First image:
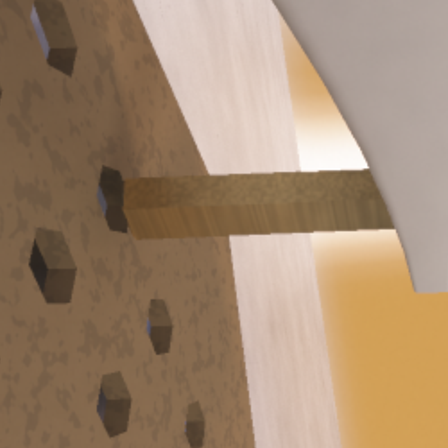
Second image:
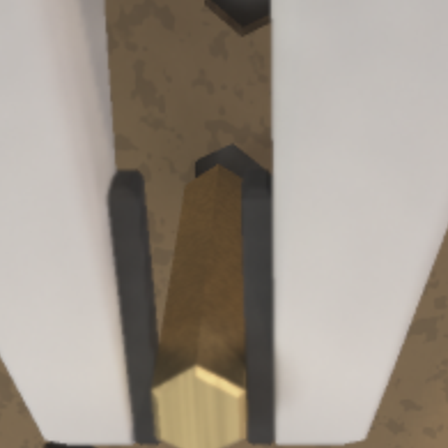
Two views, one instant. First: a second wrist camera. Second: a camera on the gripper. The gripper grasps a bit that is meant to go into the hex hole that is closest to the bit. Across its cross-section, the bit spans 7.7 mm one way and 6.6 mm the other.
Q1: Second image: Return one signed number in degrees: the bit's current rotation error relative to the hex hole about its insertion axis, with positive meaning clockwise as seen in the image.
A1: -7
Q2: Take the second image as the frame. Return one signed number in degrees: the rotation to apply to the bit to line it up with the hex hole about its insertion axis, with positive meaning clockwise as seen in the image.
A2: 7
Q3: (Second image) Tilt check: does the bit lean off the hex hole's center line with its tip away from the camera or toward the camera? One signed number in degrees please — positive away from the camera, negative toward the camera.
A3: 1
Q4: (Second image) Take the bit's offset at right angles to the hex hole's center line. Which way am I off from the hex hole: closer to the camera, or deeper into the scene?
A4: Deeper into the scene.
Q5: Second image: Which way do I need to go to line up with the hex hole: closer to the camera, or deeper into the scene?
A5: Closer to the camera.
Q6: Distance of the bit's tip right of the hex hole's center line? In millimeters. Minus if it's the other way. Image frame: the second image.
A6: -0.7
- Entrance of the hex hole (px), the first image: (114, 200)
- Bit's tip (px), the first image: (134, 209)
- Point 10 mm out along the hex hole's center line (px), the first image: (202, 198)
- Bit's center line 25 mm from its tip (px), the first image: (352, 200)
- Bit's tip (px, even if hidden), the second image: (220, 203)
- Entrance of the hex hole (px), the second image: (229, 186)
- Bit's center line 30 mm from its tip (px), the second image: (205, 351)
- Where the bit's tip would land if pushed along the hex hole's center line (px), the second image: (221, 194)
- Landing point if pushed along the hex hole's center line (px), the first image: (115, 209)
